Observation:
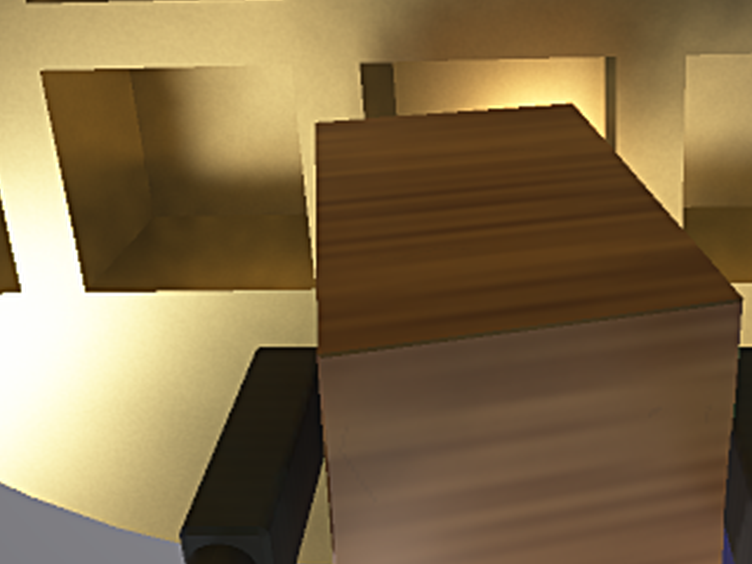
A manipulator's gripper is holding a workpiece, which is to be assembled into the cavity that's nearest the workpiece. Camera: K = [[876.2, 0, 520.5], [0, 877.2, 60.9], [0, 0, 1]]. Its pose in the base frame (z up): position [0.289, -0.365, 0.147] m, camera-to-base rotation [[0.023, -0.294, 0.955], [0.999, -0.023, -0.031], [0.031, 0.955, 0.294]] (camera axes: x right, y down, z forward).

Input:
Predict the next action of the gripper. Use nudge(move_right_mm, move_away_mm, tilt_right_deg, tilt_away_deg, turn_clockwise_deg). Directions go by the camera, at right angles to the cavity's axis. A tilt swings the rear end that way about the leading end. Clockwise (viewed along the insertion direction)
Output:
nudge(5.4, -4.2, -14, 3, -2)

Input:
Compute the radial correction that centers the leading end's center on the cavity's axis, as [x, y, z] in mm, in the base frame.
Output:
[0.0, 6.1, -3.1]

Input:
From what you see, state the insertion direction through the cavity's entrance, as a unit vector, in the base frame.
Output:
[1.00, 0.00, 0.00]

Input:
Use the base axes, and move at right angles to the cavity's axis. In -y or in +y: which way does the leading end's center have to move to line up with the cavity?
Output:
+y

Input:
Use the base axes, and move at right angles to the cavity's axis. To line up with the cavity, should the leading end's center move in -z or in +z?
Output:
-z

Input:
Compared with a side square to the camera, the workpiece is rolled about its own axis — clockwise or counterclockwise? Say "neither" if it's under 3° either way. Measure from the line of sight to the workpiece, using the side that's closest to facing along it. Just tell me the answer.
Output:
clockwise

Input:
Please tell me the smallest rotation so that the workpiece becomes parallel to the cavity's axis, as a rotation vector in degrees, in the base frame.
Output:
[0, 0, 14]
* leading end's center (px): [450, 229]
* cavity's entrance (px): [492, 178]
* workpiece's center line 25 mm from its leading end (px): [478, 314]
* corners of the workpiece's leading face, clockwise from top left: [314, 121], [572, 102], [568, 322], [331, 353]
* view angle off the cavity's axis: 25°
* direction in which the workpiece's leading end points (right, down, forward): [-0.22, -0.27, 0.94]
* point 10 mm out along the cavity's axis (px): [489, 204]
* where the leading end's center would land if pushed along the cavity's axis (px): [457, 194]
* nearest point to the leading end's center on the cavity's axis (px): [488, 211]
